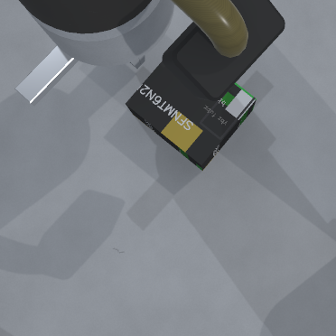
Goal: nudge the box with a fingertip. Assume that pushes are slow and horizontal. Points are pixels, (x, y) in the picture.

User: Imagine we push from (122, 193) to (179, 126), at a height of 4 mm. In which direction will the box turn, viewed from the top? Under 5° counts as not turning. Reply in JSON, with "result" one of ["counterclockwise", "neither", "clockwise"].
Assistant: {"result": "neither"}
